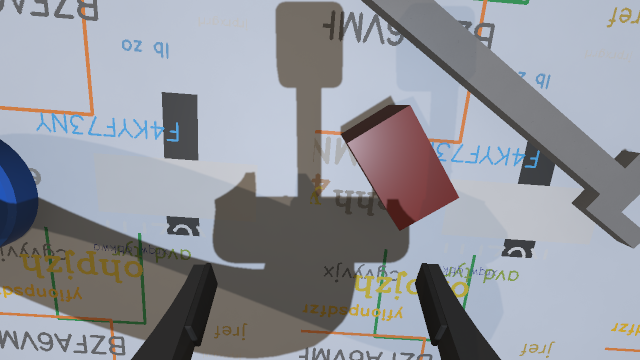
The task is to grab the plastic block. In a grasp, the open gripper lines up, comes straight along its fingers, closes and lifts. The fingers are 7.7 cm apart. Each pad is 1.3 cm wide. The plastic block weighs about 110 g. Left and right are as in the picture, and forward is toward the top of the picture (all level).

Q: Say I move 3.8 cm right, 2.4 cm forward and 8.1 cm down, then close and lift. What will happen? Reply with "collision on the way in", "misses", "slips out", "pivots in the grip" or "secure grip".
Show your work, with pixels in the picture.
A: Open fingertips: (316, 168) and (441, 168)
Their height above the table: 3.2 cm
Way in: a finger hits the plastic block at (453, 200).
Answer: collision on the way in

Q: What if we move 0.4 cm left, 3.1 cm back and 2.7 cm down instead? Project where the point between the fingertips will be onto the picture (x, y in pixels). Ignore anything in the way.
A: (308, 301)

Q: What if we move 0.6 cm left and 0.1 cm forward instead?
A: (300, 271)
